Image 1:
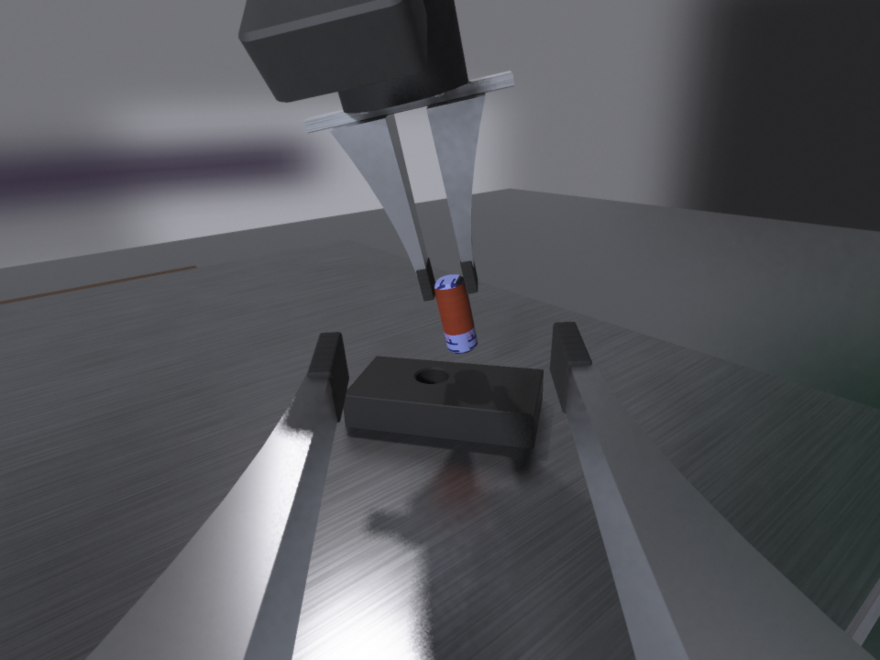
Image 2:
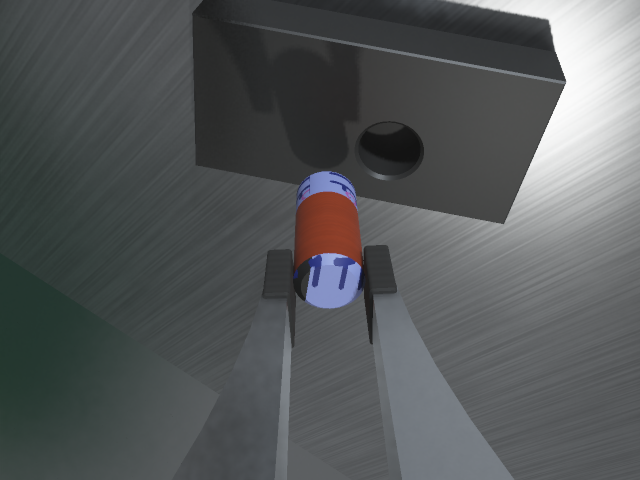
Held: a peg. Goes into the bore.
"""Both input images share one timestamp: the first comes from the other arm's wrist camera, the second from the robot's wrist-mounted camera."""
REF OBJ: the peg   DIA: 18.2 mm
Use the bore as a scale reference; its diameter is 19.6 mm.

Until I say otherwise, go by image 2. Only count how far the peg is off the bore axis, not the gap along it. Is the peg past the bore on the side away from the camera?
Yes

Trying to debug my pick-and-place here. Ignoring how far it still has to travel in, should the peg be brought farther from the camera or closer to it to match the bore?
Closer

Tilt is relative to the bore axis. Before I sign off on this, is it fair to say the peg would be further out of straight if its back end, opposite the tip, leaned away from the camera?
No

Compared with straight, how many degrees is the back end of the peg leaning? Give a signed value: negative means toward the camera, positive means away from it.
-6°

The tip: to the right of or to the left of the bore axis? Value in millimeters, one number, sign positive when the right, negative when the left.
-17.0
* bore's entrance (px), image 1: (432, 375)
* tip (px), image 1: (463, 347)
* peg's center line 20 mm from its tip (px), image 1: (456, 317)
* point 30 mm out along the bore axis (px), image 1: (430, 328)
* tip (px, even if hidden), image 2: (326, 193)
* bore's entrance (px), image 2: (388, 152)
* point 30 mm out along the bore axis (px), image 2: (382, 210)
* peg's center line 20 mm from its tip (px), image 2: (327, 231)
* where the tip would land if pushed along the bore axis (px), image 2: (332, 167)
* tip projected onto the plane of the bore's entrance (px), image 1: (463, 370)

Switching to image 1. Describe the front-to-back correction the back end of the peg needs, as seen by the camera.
Leaning away from the camera

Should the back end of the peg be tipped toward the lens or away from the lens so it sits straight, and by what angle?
Away from the lens, 4°
